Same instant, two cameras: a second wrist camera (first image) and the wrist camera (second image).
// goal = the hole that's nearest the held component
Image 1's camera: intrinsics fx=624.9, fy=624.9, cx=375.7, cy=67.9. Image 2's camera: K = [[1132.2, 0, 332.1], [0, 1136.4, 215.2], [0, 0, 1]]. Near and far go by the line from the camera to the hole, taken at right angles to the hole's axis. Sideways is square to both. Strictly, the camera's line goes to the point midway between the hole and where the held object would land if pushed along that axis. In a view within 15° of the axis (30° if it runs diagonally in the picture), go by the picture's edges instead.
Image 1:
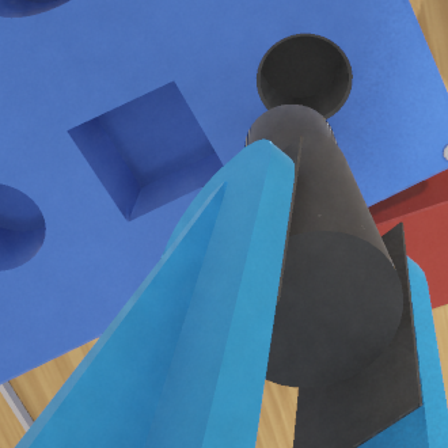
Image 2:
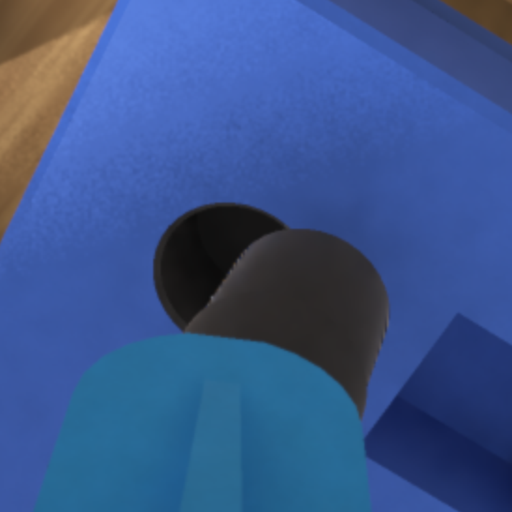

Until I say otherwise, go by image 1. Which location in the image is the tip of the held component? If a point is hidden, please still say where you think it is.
(290, 145)

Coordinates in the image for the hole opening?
(305, 80)

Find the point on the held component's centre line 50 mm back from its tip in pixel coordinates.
(307, 256)

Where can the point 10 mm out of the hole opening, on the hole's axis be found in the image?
(307, 92)

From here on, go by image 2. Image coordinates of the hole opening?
(234, 281)

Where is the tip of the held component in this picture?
(309, 300)

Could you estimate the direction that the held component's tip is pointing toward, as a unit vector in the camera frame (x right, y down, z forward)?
[0.21, -0.40, 0.89]

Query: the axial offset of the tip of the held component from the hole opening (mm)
11 mm

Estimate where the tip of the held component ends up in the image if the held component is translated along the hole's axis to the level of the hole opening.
(325, 263)

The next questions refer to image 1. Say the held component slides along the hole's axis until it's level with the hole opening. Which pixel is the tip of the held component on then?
(288, 128)

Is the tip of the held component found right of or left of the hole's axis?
Left

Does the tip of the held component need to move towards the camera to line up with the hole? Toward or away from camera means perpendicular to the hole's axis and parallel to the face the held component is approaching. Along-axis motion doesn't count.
Yes

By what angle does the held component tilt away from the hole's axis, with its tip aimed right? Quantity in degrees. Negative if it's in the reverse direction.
-1

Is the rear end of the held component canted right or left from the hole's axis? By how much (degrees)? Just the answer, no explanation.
Right, 1 degree

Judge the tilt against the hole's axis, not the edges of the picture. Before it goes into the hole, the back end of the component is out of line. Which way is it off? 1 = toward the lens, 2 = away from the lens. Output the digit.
1

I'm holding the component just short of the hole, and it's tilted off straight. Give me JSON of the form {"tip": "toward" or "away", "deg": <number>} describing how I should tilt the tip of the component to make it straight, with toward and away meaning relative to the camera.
{"tip": "toward", "deg": 2}
